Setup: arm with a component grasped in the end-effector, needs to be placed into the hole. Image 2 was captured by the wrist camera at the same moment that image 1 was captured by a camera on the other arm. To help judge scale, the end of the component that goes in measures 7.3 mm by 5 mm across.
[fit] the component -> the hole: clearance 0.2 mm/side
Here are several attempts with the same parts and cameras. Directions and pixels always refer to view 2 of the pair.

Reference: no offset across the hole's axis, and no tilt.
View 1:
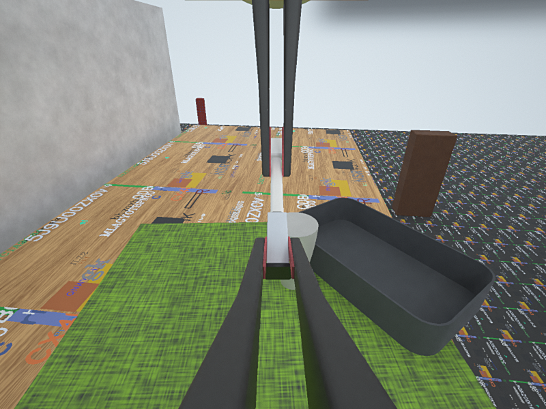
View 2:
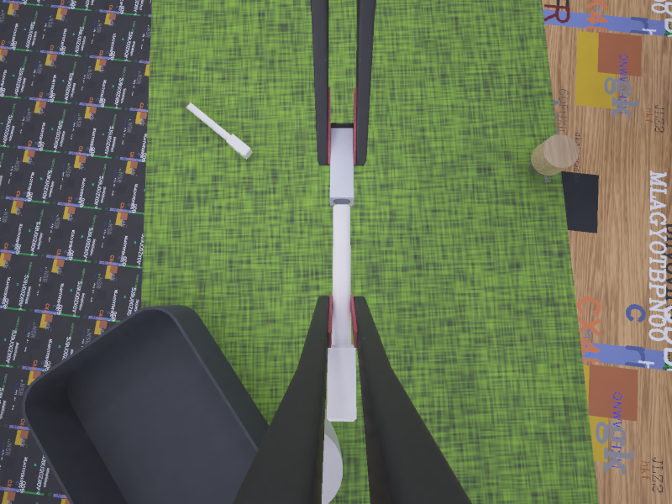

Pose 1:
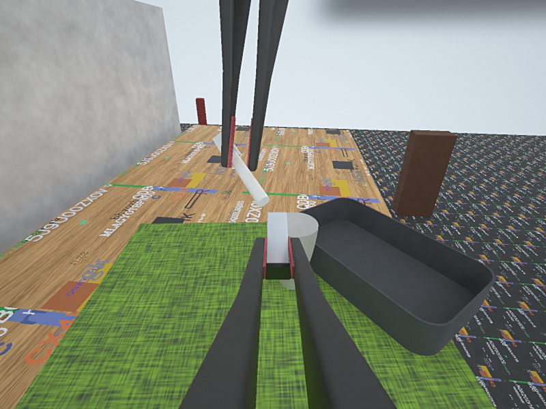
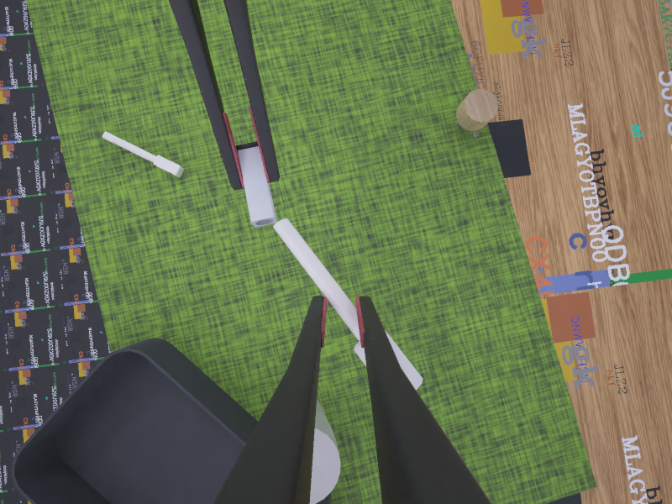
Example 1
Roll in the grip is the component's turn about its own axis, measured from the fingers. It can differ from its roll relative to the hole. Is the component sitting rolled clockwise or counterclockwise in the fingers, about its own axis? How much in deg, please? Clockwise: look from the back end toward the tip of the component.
clockwise, 31 degrees
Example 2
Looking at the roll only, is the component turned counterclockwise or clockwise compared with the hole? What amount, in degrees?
clockwise, 30 degrees
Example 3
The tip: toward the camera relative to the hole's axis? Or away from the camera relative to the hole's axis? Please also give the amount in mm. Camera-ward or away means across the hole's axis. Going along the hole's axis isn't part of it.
toward, 8 mm

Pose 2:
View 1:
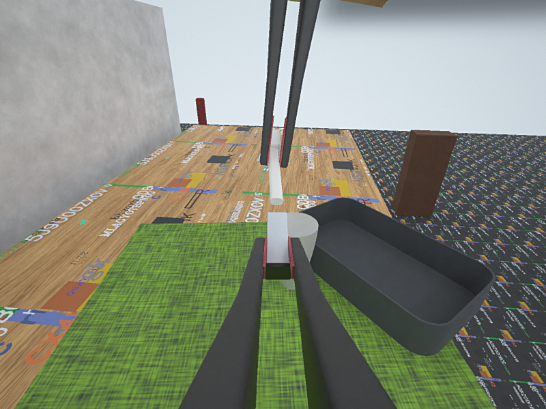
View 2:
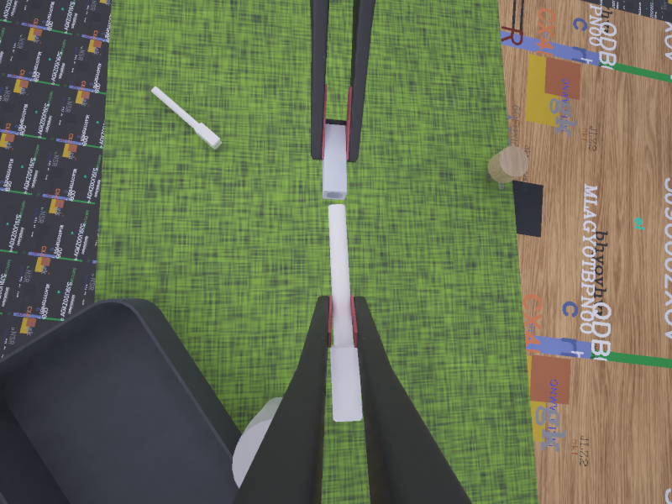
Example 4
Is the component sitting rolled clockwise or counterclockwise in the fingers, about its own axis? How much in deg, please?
0 degrees
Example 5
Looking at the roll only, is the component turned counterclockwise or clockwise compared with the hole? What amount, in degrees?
counterclockwise, 8 degrees
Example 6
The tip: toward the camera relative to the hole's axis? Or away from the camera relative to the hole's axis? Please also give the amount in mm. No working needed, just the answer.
toward, 5 mm

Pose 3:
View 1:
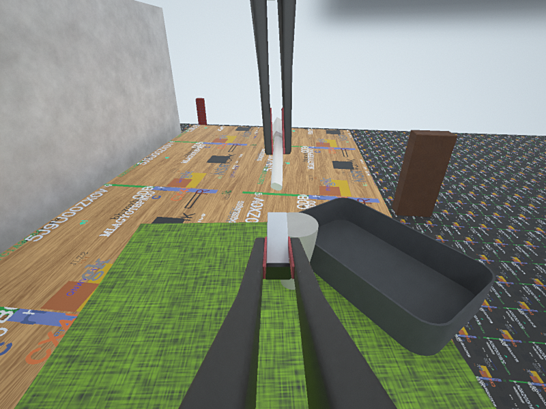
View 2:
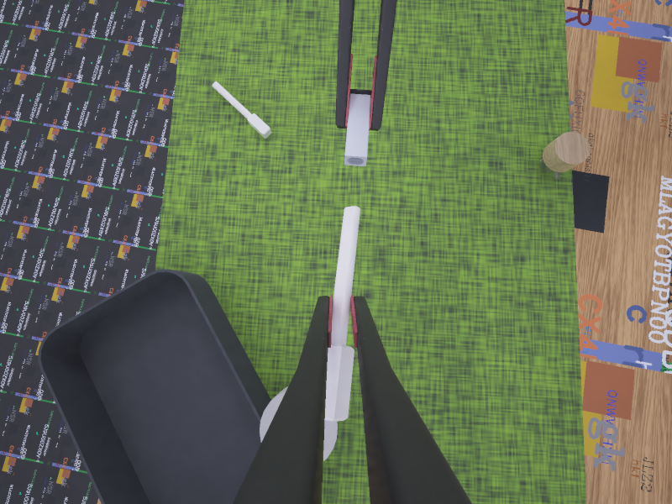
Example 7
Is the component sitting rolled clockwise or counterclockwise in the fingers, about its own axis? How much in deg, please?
counterclockwise, 29 degrees
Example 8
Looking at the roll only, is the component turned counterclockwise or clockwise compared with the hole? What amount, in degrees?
counterclockwise, 29 degrees
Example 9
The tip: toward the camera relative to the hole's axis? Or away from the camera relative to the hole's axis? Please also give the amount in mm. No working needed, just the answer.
toward, 2 mm

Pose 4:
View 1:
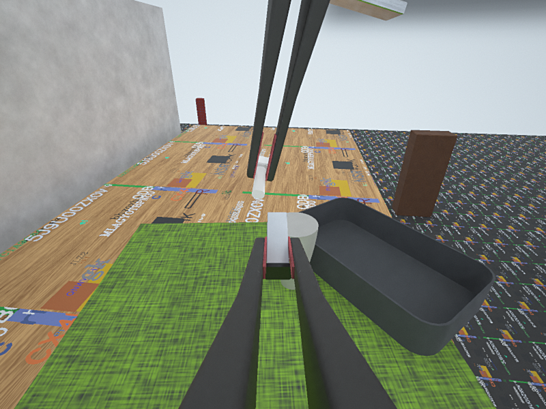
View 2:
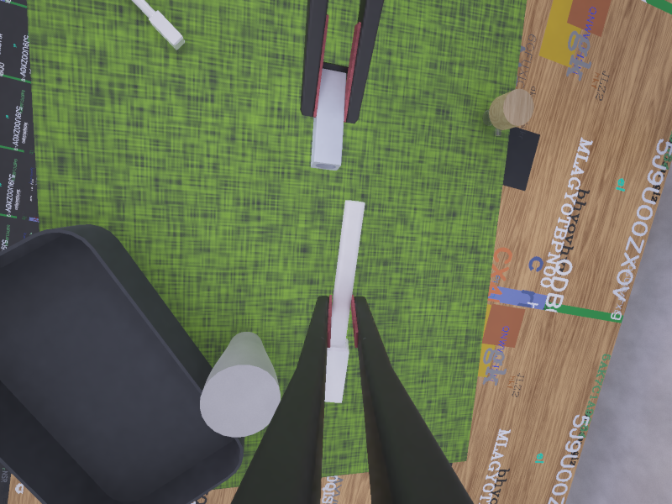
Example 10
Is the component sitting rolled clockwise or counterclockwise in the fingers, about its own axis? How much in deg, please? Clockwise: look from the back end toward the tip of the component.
clockwise, 1 degree
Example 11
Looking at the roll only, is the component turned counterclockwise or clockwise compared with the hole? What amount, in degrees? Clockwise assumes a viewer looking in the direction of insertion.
counterclockwise, 11 degrees
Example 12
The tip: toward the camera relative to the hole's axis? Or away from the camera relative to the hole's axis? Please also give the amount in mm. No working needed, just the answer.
toward, 3 mm
